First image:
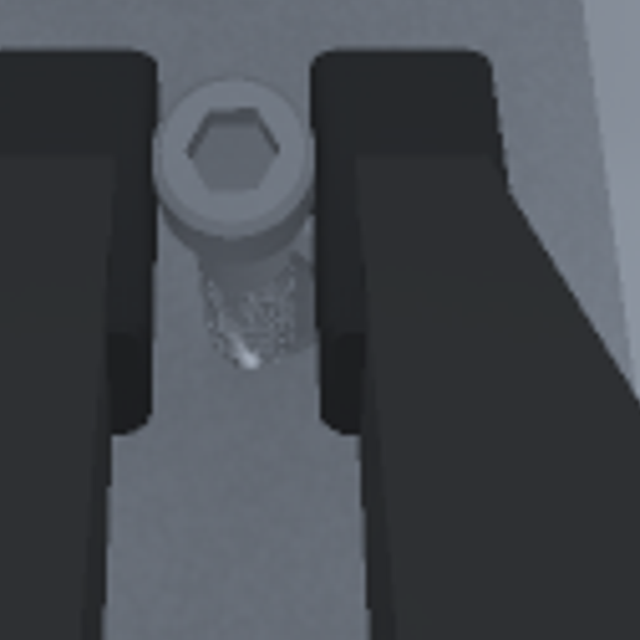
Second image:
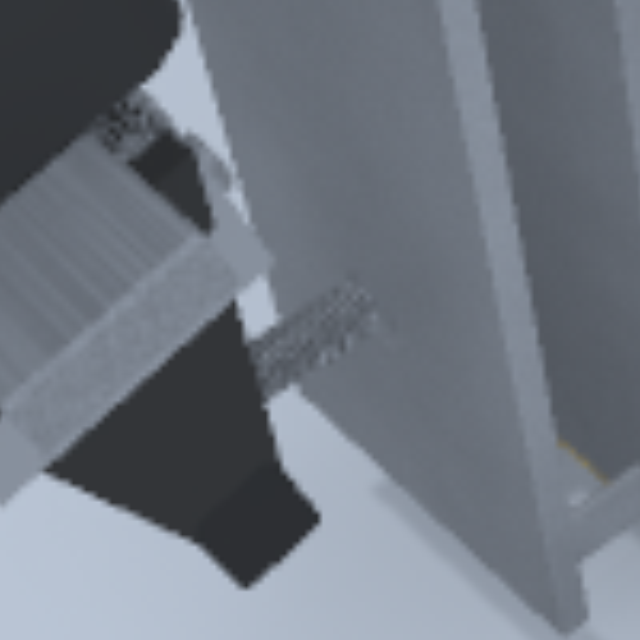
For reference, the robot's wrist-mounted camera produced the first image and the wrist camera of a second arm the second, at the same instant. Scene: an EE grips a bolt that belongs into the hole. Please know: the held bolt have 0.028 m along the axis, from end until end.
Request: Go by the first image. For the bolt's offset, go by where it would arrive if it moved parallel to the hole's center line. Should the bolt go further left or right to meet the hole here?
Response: right

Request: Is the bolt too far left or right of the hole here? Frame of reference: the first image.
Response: left

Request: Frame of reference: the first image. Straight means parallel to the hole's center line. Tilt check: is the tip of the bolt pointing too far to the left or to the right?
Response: right

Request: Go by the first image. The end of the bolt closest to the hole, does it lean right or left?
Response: It leans right.

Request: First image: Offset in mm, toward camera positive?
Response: 3.1 mm

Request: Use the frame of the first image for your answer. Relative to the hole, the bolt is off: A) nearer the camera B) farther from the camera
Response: A

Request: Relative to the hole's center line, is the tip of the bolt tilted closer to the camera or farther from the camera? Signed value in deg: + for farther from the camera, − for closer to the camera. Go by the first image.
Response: 2

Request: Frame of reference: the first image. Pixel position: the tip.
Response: (251, 323)

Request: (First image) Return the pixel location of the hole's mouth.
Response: (275, 288)

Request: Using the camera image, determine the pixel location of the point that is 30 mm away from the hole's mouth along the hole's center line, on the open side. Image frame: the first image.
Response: (285, 85)

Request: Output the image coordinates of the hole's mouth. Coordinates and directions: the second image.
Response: (372, 309)

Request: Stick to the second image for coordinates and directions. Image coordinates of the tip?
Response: (361, 305)

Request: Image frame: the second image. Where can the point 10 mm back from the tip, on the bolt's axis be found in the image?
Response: (276, 359)

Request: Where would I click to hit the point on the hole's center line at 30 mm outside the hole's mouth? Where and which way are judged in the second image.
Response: (107, 473)

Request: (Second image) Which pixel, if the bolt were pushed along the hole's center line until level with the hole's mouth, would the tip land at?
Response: (377, 295)

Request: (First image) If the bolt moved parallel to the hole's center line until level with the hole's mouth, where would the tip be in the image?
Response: (251, 334)
